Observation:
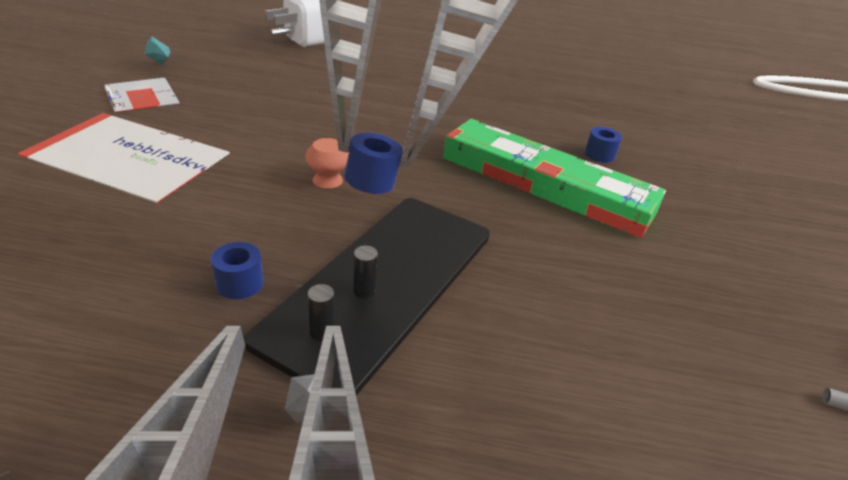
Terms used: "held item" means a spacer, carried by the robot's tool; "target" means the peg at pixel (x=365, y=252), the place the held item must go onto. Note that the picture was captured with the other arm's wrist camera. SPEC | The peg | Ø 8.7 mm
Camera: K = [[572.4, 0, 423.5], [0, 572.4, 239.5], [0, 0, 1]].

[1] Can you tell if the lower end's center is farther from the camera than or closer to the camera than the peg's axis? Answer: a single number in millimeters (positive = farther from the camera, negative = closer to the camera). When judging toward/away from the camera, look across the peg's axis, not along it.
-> +10
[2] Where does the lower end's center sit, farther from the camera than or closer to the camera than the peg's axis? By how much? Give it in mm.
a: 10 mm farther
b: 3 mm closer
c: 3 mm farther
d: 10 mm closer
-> a
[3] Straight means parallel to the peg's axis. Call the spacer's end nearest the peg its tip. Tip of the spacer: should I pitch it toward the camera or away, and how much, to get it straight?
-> Away, 3°
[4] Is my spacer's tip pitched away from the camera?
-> No.
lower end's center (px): (369, 180)
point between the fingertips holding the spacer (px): (374, 155)
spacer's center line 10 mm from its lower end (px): (374, 156)
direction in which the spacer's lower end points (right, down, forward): [-0.25, 0.80, 0.55]
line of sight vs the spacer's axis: 61°
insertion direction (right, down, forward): [-0.09, 0.79, 0.61]
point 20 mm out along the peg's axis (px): (367, 209)
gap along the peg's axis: 26 mm
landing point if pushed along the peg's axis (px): (366, 237)
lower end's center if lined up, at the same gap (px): (368, 195)
